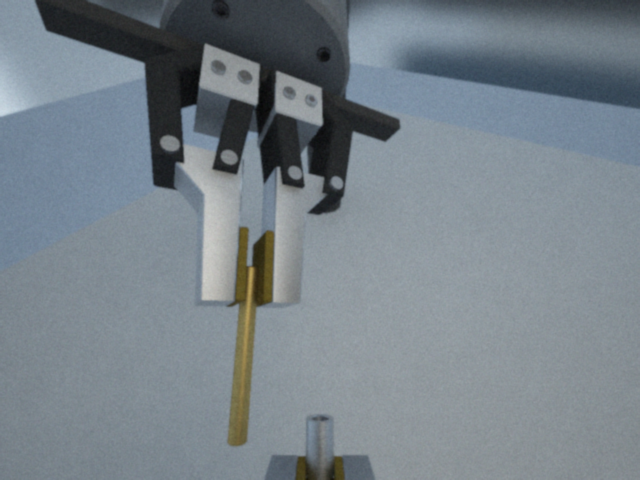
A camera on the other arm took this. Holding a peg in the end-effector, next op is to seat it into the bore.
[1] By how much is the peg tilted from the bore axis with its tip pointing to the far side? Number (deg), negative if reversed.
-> 0

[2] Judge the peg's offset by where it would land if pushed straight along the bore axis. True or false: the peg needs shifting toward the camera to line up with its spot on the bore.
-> False

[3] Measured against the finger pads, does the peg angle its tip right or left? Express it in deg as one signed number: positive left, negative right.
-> 1

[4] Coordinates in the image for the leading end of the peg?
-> (237, 443)

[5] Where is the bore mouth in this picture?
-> (319, 417)

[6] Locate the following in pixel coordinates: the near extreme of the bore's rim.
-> (320, 420)

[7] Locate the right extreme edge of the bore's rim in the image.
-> (328, 417)

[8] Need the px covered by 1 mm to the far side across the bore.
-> 1.0

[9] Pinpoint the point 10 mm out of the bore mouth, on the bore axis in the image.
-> (319, 383)

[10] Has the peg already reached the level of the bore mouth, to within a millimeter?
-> yes

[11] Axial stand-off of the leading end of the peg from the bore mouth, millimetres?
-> 0.2 mm

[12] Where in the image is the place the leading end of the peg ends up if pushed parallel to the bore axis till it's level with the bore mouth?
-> (237, 444)

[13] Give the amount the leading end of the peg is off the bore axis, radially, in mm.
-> 30.1 mm

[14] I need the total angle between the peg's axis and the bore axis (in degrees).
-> 1°
